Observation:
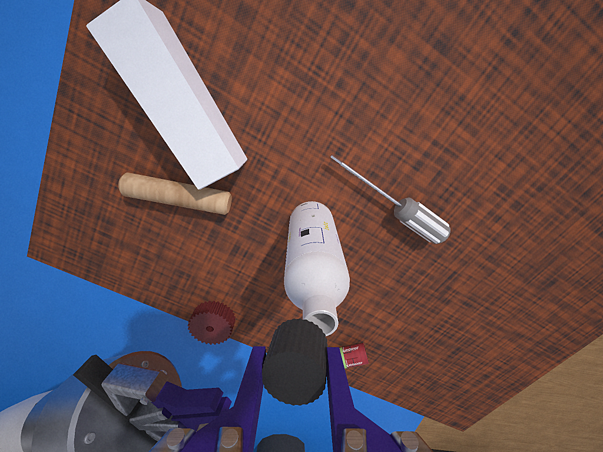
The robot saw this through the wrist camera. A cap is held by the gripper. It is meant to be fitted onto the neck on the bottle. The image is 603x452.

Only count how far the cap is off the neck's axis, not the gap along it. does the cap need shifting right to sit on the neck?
yes
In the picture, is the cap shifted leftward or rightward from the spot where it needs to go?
It's shifted leftward.
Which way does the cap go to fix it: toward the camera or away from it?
Away from the camera, 1.0 mm.
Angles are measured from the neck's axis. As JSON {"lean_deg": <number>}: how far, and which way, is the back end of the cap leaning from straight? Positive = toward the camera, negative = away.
{"lean_deg": 10}
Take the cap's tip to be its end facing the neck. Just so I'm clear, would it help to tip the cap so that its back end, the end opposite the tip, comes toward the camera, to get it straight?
No
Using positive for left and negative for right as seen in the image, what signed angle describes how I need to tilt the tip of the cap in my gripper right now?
7°
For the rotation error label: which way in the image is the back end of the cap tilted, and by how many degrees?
Left, 7°
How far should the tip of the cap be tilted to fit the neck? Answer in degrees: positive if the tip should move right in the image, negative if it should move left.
-7°
